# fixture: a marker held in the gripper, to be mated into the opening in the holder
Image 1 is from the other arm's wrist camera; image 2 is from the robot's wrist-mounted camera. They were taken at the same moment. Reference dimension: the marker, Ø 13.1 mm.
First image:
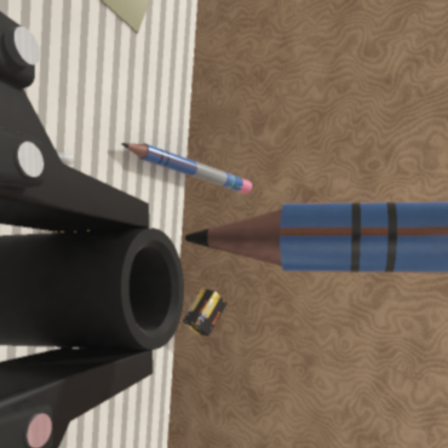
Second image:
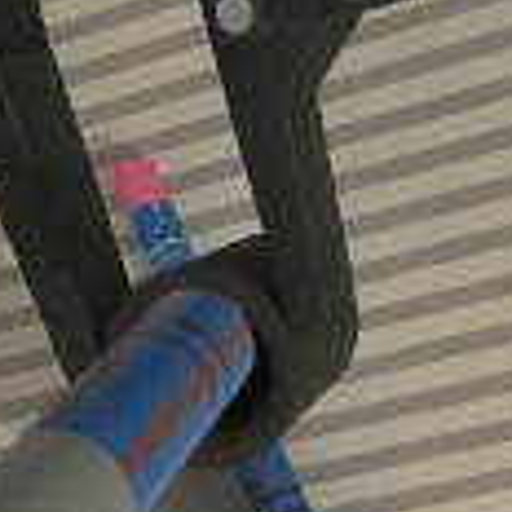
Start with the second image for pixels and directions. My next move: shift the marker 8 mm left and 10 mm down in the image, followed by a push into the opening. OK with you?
No. Swing the marker's rear end 7° up in the image, pivoting on its leading end. Then make that move, and push it straight in.

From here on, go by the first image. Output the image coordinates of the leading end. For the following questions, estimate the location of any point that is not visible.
(186, 237)

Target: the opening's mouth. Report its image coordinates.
(156, 288)

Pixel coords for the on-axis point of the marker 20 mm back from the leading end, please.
(285, 237)

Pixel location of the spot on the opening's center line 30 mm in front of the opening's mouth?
(286, 287)

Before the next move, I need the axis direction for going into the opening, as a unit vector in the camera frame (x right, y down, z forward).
[-0.97, 0.01, 0.25]

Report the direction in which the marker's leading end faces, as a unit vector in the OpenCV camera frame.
[-0.99, -0.02, 0.14]

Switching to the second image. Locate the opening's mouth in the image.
(201, 371)

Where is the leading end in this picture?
(235, 303)

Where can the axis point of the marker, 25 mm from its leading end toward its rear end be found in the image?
(187, 358)

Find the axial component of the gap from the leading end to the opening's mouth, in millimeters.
11

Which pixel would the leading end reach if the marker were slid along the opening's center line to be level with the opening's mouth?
(255, 292)

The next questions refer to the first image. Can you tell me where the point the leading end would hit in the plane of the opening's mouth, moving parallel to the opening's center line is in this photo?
(135, 240)
